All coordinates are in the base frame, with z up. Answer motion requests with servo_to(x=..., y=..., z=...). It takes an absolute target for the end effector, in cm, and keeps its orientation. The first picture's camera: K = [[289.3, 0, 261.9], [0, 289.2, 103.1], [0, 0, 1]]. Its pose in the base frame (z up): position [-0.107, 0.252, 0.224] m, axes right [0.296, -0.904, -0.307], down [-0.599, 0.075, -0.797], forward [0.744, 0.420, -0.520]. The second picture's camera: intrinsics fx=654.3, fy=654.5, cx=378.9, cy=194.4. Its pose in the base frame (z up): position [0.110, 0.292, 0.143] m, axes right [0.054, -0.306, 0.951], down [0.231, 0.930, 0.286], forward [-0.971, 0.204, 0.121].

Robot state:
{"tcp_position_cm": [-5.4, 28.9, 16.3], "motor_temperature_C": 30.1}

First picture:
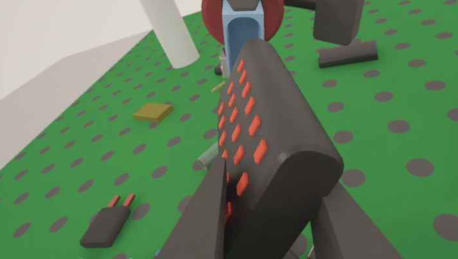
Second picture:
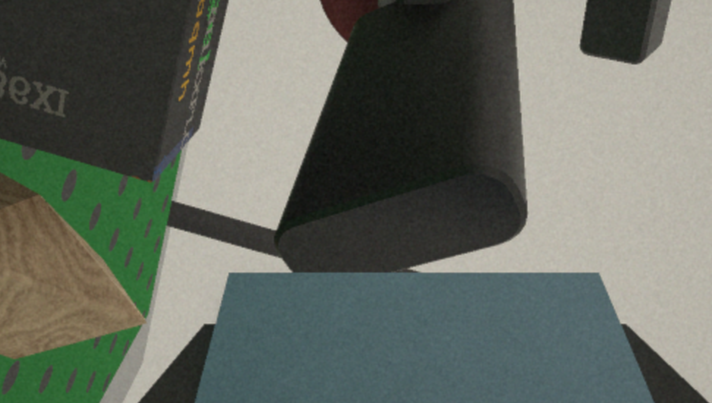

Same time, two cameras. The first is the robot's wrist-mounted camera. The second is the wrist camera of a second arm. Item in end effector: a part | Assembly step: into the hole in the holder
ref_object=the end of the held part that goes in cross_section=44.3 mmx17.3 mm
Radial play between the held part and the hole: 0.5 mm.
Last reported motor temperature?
30.1 C

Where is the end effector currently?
[-5.4, 28.9, 16.3]
